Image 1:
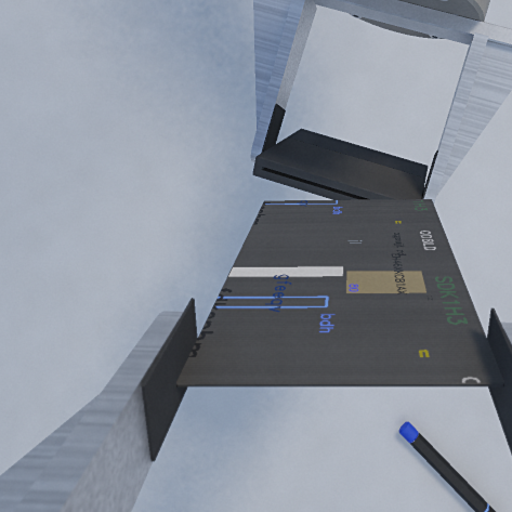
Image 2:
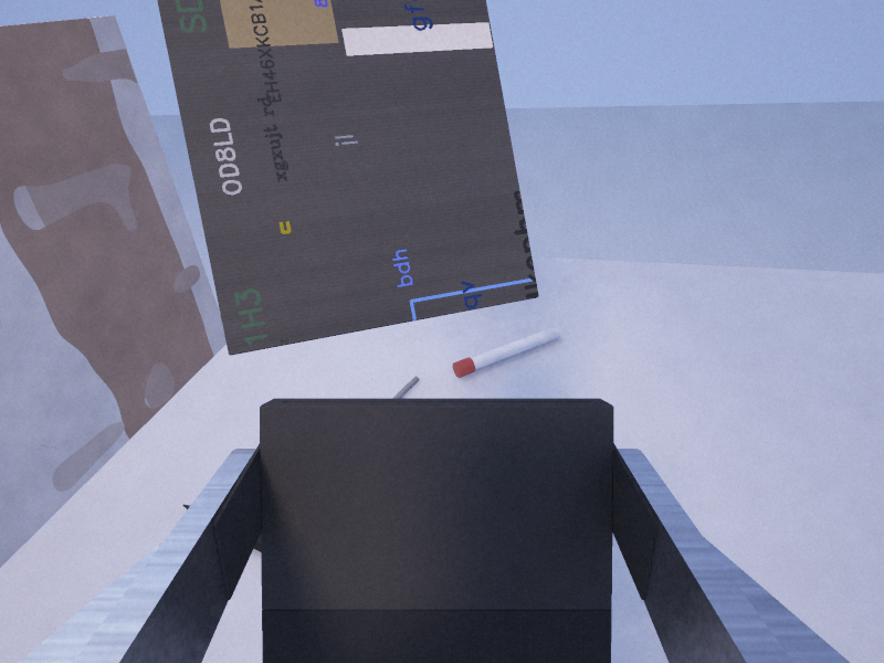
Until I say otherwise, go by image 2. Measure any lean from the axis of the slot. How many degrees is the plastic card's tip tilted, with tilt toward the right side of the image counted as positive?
10.5°

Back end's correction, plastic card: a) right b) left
a

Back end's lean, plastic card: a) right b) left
b

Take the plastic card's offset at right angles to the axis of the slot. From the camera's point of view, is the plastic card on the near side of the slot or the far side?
The near side.

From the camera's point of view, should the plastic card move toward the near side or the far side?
Toward the far side.

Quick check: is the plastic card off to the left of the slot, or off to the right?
It's off to the left.
